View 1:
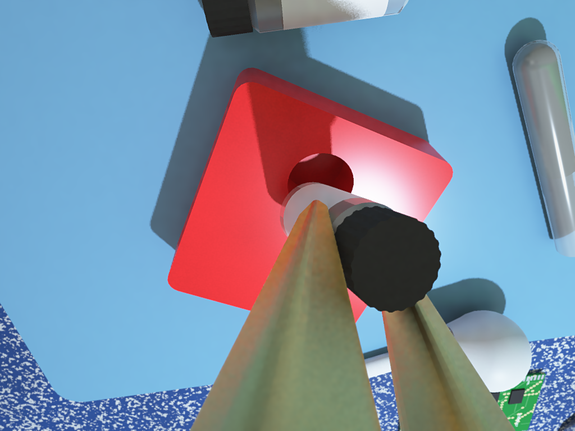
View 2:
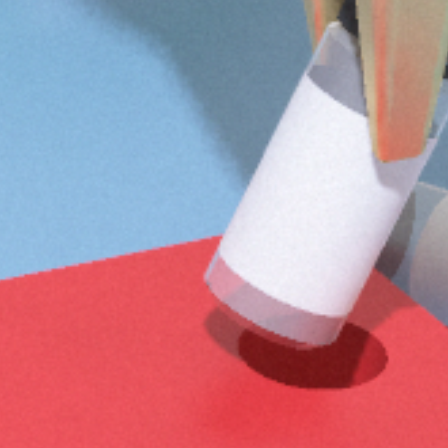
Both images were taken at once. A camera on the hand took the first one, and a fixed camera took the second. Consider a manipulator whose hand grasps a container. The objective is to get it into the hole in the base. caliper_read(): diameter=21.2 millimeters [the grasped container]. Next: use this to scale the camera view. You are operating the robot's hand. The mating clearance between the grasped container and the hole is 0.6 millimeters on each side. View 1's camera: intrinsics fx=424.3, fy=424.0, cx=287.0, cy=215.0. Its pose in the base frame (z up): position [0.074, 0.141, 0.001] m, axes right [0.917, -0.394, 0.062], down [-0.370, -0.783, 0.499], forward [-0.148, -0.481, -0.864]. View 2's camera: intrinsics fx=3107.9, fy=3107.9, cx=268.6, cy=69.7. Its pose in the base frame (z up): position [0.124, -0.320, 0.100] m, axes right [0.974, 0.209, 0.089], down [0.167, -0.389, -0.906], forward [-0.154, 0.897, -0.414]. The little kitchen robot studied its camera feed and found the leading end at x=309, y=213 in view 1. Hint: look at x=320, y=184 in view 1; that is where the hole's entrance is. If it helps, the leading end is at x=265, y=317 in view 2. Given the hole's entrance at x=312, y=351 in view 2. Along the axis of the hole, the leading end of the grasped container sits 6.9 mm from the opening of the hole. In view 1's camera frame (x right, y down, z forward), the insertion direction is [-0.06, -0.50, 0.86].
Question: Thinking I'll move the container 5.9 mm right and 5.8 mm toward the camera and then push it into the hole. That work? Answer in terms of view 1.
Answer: Not yet. Tilt the container's back end 16 degrees left and 15 degrees away from the camera, pivoting on its leading end. Then make that move, and guide it straight in.
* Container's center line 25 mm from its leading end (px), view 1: x=337, y=230
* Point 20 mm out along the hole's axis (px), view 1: x=329, y=214
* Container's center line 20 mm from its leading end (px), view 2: x=324, y=199
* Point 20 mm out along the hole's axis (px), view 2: x=325, y=231
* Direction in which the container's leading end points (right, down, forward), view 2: [-0.43, 0.87, 0.24]
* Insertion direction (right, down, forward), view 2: [-0.09, 0.91, 0.41]
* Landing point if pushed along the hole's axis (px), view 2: x=260, y=358
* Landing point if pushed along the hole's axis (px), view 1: x=307, y=203

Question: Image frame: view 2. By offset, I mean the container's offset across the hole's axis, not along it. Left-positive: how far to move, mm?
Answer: -7.4 mm
